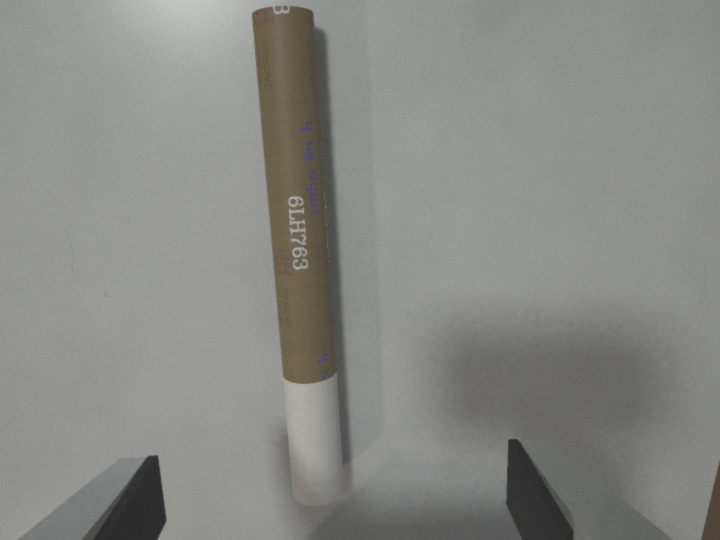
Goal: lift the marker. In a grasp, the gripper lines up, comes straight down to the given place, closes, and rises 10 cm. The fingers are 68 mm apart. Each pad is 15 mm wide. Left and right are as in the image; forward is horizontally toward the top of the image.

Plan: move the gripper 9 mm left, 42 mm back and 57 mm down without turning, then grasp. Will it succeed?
Yes.

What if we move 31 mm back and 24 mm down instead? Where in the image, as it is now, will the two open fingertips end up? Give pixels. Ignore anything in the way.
[205, 535] and [471, 522]

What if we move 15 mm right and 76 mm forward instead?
[218, 80] and [623, 67]
